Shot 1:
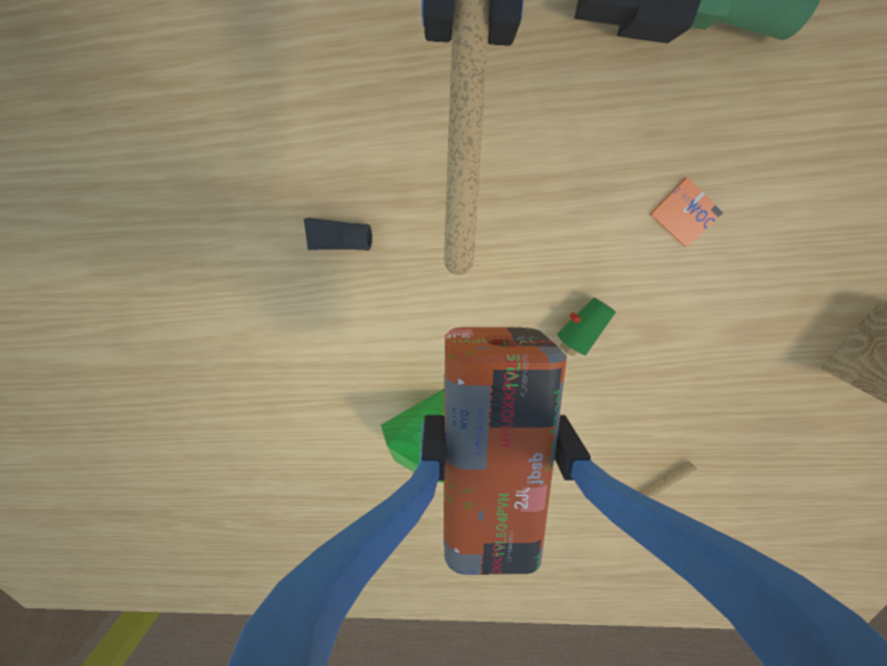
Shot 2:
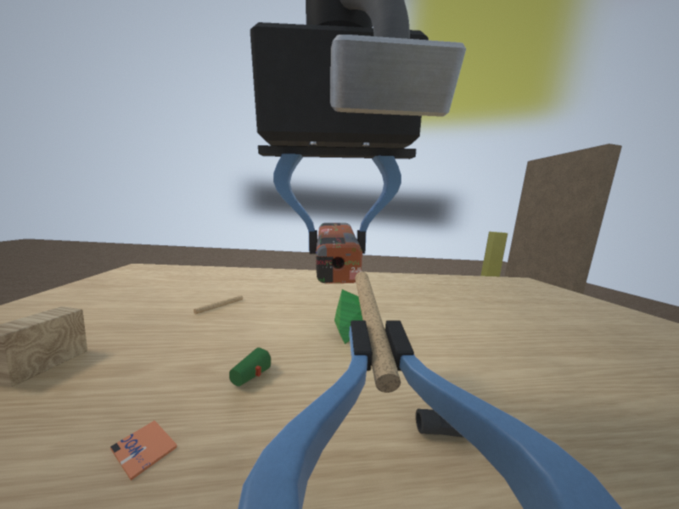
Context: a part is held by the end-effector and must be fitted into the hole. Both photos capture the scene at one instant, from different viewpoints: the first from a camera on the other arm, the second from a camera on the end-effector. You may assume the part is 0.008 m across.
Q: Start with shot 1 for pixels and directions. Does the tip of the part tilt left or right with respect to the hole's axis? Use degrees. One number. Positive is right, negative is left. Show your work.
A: Tip at x=458, y=274
50 mm back along its center line: x=469, y=49
If it were straight, that would be at x=462, y=47
The difference has a component of 6.7 px right
At about 4.47 px/mm, that's 6.7 / 4.47 = 1.5 mm
Its rear end leans asin(1.5 / 50) = 2° that way, so its tip points left
Answer: -2
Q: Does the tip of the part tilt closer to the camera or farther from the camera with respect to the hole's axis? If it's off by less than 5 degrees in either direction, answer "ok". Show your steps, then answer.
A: Tip at x=458, y=274
50 mm back along its center line: x=469, y=49
If it were straight, that would be at x=462, y=47
The difference has a component of 2.5 px farther from the camera
At about 2.62 px/mm, that's 2.5 / 2.62 = 1.0 mm
Its rear end leans asin(1.0 / 50) = 1° that way, so its tip points closer to the camera
Answer: ok
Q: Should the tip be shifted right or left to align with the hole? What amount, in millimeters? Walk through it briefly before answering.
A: Tip at x=458, y=274, hole at x=504, y=340
Gap along the axis ≈ 18.3 mm
Pushed straight in, it lands at x=456, y=339
Its miss has a component of 47.4 px left
Scale that way ≈ 3.55 px/mm
Offset = 47.4 / 3.55 = 13.4 mm
Answer: 13.4 mm right
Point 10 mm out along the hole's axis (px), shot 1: x=506, y=305
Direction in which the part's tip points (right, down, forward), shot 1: [-0.04, 0.96, 0.27]
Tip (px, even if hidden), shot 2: x=361, y=275
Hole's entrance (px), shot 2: x=338, y=263
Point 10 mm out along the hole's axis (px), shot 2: x=338, y=269
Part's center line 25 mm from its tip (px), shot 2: x=366, y=296
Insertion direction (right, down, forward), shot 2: [-0.06, -0.34, 0.94]
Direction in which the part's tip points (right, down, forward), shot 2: [-0.02, -0.35, 0.94]
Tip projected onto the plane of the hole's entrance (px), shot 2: x=357, y=264
